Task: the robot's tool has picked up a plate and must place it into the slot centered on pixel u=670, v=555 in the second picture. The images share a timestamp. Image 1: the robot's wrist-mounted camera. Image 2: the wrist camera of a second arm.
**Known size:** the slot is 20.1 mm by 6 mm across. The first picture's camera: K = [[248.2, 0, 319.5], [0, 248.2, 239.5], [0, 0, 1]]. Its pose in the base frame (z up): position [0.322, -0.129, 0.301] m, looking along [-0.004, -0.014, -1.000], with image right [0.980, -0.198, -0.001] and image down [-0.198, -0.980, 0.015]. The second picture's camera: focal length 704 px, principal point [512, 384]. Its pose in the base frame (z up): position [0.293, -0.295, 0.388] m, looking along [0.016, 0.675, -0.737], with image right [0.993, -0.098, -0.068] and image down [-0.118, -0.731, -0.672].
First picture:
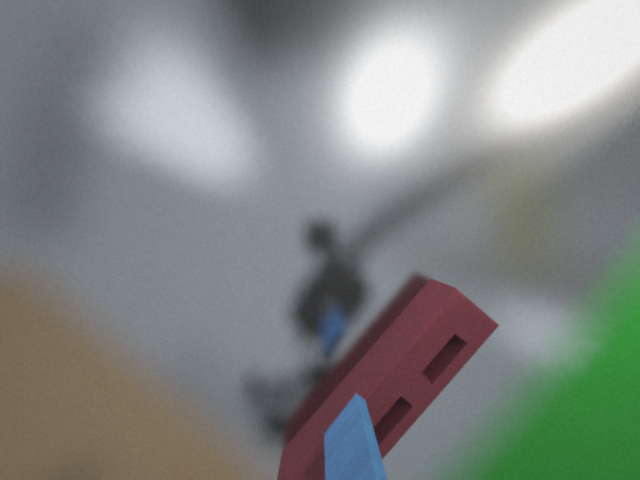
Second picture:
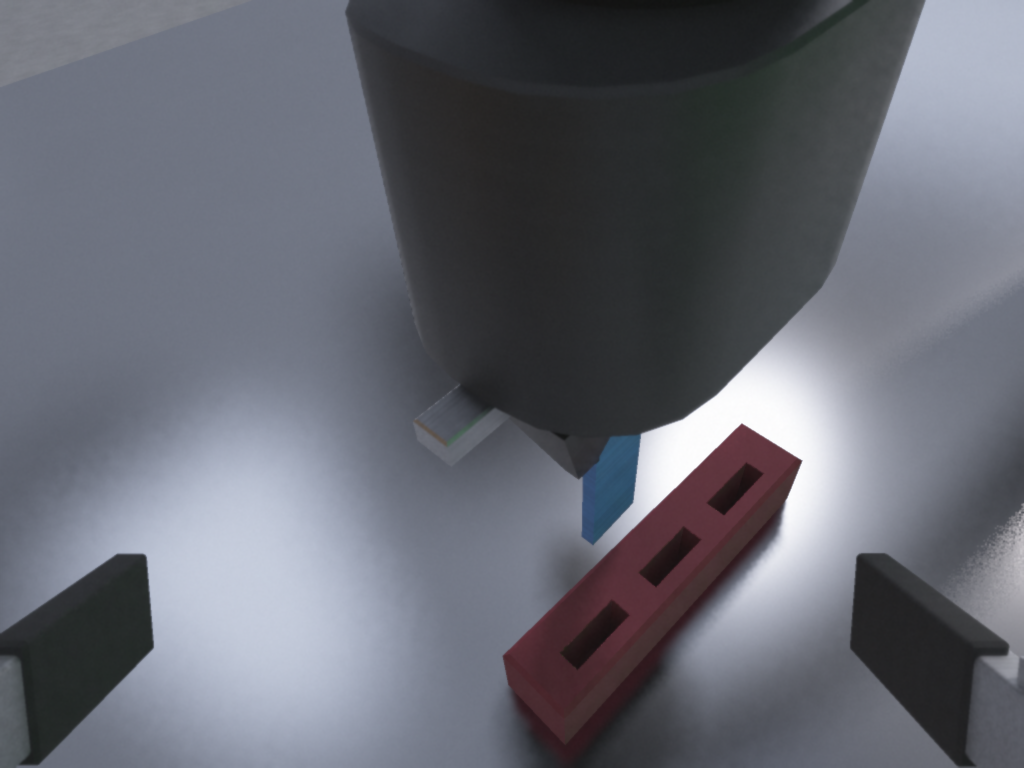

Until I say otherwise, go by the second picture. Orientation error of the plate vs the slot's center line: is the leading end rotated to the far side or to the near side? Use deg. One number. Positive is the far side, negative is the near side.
0
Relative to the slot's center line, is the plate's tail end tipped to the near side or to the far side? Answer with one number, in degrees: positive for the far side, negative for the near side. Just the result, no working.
0
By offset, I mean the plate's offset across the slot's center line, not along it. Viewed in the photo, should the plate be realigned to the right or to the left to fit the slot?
Right
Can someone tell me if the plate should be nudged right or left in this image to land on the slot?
It should be nudged right.
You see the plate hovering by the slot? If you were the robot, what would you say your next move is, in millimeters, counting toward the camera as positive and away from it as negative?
+4.3 mm
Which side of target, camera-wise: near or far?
Far.
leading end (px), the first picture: [344, 416]
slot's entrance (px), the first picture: [389, 421]
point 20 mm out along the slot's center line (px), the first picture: [408, 472]
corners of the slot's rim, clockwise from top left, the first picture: [401, 396], [413, 406], [378, 446], [366, 436]
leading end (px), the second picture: [607, 519]
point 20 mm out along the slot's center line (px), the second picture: [677, 517]
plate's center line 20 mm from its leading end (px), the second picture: [610, 479]
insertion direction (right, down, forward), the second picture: [0.07, 0.67, 0.74]
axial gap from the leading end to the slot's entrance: 6.4 mm
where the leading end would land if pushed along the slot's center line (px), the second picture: [607, 531]
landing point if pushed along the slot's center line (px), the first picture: [342, 404]
